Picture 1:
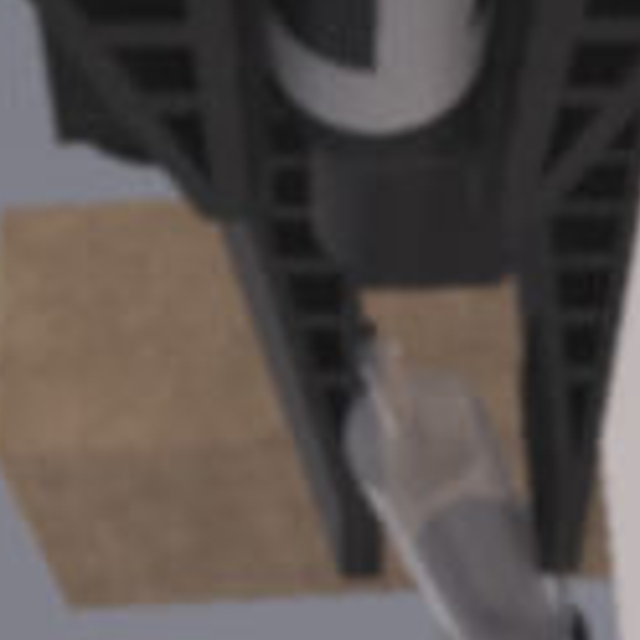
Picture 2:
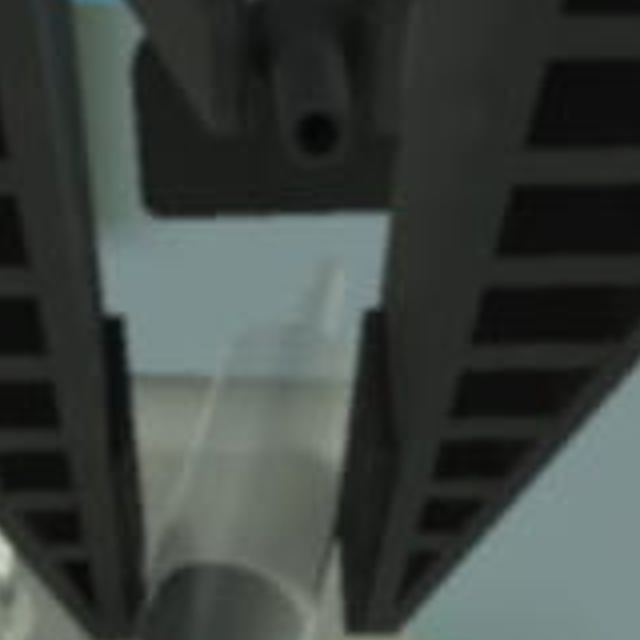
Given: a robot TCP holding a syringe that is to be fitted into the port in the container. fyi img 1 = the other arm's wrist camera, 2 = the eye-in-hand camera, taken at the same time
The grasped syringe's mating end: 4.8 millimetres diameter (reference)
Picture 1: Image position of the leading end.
[376, 353]
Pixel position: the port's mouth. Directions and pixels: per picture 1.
[367, 220]
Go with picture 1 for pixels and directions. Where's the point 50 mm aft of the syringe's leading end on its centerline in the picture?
[474, 550]
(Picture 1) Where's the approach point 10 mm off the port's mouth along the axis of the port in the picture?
[364, 270]
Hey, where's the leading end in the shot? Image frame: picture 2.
[327, 273]
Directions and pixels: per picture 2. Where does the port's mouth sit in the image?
[317, 134]
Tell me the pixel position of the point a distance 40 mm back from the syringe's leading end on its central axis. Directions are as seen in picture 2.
[248, 546]
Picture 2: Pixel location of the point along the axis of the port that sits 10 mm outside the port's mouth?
[323, 175]
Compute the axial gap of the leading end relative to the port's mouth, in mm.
37.3 mm
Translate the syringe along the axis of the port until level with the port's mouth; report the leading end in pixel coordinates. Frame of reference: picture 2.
[303, 108]
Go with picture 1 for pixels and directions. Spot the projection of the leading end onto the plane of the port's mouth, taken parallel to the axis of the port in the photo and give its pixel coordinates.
[387, 185]
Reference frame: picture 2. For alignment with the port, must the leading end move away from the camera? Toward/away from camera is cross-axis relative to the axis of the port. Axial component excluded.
yes
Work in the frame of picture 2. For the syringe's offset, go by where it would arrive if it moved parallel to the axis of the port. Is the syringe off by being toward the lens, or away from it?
Toward the lens, 3.5 mm.
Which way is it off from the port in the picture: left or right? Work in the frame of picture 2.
Left
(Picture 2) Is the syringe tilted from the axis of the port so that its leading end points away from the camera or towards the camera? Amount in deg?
towards, 6°
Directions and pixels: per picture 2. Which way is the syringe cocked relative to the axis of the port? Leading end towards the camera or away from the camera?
towards
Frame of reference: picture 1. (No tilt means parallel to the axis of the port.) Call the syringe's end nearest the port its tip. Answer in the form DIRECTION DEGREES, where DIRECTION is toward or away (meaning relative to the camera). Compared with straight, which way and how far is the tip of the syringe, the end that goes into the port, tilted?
away 8
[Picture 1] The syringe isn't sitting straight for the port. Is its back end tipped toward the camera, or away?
Toward
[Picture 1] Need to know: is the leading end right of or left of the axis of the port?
right
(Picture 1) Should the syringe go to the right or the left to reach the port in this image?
The left
